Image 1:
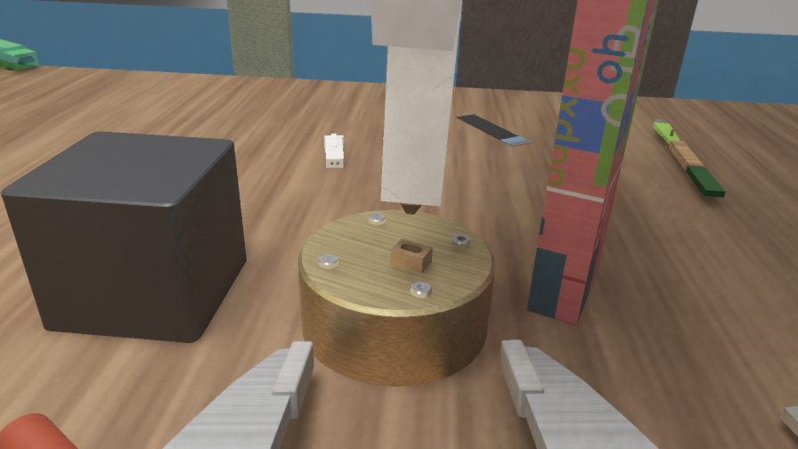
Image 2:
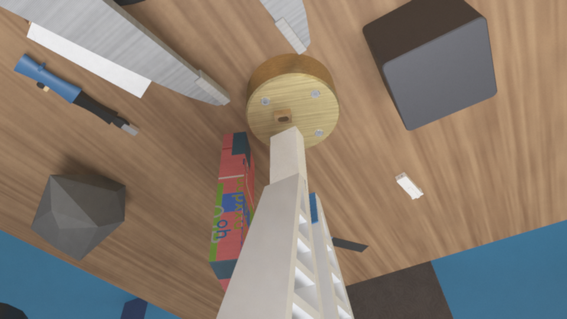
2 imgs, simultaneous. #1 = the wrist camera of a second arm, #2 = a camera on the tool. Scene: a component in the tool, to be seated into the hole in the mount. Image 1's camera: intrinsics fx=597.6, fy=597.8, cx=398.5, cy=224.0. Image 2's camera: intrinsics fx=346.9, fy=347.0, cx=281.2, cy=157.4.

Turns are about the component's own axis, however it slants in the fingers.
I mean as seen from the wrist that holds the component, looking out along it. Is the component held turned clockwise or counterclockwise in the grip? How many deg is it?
0 degrees
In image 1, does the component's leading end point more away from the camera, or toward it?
Away
